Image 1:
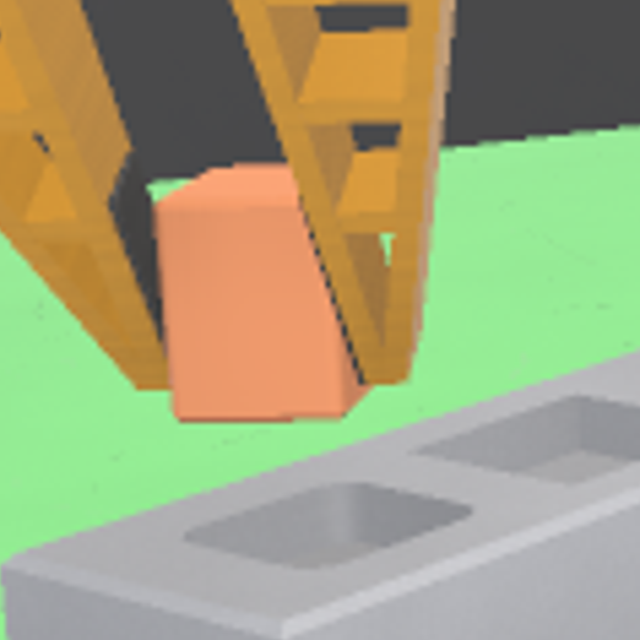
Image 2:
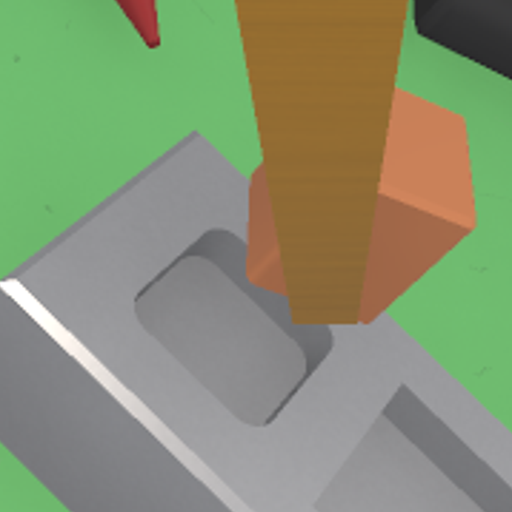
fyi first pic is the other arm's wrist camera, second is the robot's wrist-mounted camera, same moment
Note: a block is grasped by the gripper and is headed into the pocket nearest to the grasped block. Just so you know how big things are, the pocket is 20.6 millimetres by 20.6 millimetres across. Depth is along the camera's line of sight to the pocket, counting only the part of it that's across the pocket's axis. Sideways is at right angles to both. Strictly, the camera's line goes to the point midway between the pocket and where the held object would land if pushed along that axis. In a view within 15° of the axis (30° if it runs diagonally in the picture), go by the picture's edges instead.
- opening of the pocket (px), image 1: [329, 523]
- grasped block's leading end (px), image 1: [284, 400]
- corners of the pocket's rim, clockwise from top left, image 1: [166, 537], [342, 478], [490, 509], [315, 573]
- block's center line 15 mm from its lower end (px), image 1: [271, 242]
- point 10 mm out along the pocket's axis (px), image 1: [320, 419]
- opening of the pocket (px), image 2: [237, 322]
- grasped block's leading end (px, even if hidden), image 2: [307, 250]
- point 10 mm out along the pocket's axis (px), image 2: [281, 277]
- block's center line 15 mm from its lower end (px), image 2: [380, 174]
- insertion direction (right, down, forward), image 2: [-0.52, 0.57, 0.63]
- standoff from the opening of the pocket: 11.2 mm
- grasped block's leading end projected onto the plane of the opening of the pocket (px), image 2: [258, 301]
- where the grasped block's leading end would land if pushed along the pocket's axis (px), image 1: [295, 515]

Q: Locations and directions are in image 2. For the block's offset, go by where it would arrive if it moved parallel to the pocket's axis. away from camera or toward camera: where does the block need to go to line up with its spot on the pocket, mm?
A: toward camera, 4.8 mm

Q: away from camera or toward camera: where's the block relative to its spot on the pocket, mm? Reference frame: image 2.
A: away from camera, 4.8 mm

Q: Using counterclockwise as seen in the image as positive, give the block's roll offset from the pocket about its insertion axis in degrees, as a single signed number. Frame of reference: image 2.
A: 32.9

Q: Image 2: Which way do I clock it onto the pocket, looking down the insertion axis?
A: Clockwise

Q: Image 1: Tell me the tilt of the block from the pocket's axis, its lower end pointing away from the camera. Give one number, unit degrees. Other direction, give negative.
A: 0.0
